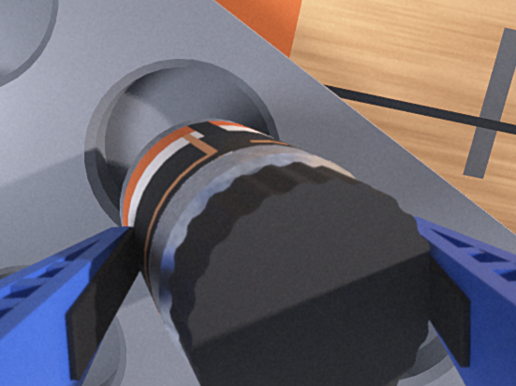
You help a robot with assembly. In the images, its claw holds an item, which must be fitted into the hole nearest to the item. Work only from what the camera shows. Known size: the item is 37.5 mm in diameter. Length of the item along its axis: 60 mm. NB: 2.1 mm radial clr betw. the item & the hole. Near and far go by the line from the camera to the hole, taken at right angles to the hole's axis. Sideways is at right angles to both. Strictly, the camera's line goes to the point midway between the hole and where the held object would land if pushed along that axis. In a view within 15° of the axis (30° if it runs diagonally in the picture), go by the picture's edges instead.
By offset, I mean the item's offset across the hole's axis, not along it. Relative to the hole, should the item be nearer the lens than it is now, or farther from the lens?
Nearer
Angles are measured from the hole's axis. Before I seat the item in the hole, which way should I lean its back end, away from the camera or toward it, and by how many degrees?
Away from the camera, by 9 degrees.
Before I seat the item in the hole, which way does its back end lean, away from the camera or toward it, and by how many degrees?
Toward the camera, by 9 degrees.
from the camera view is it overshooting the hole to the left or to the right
to the right
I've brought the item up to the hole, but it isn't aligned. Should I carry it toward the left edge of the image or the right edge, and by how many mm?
The left edge, 8 mm
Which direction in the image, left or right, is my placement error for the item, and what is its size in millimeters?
Right, 8 mm
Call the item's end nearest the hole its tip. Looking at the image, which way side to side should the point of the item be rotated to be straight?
Right
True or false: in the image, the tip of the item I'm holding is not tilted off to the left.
False
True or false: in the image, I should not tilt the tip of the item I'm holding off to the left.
True
